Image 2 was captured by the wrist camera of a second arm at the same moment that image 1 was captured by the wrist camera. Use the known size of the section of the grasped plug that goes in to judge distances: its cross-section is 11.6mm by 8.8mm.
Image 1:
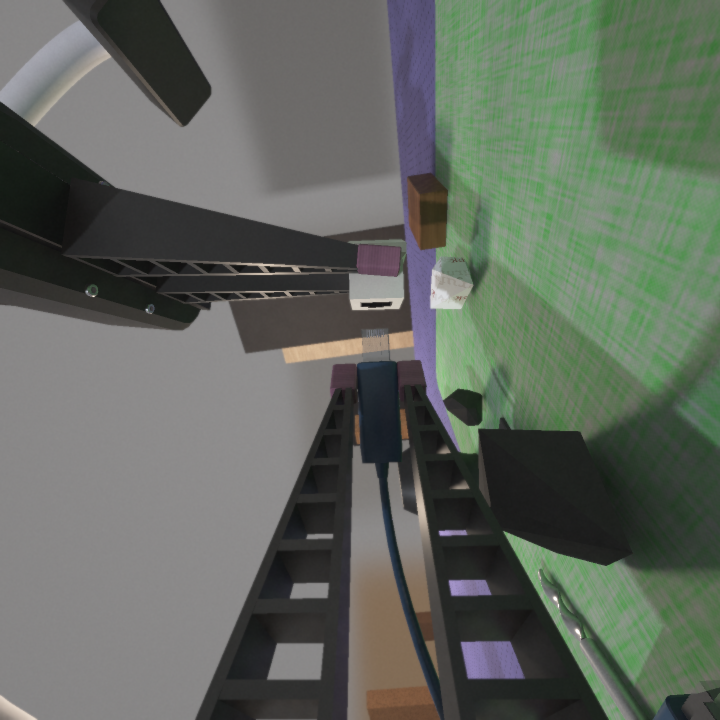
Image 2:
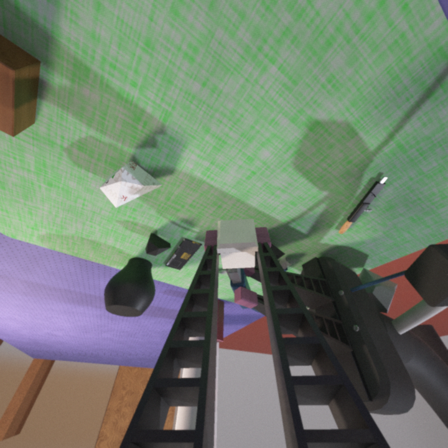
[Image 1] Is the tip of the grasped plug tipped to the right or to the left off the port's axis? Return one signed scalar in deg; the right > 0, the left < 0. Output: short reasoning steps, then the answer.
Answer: Tip at (374, 330)
50 mm back along its center line: (381, 447)
If it were straight, that would be at (377, 445)
The difference has a component of 3.0 px to the right
At about 2.38 px/mm, that's 3.0 / 2.38 = 1.3 mm
Its back end leans asin(1.3 / 50) = 1° that way, so its tip points to the left
Answer: -1

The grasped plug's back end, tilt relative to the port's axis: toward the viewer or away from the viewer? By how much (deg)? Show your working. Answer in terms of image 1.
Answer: If it were straight, the grasped plug would be seen about 82° from end-on
It's seen about 72° from end-on
Its back end leans 82 - 72 = 10° toward the viewer, so its tip points away from the viewer
Answer: Toward, 10°

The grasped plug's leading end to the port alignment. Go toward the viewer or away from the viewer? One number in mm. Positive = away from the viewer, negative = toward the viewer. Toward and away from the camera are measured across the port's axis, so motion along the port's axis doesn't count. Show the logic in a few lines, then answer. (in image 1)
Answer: Image 1: tip at (374, 330), port at (376, 304)
Image 2: tip at (232, 265), port at (237, 255)
Let g be the gap along the axis, d the offset away from image 1's camera, and s the offset to the right in image 1
s ≈ -0.9 mm
In image 1 it looks 11.6 mm out along the axis: 0.98 g + 0.22 d = 11.6
In image 2 it looks -4.3 mm across the axis (right is positive): -1.0 d + 0.02 s = -4.3
Solving: g = 10.9 mm, d = 4.3 mm
Answer: -4.3
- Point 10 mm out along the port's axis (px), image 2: (238, 263)
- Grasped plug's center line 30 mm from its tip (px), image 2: (240, 286)
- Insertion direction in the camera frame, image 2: [-0.08, -0.74, -0.67]
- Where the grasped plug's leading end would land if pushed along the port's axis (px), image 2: (231, 256)
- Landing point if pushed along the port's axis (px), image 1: (374, 306)
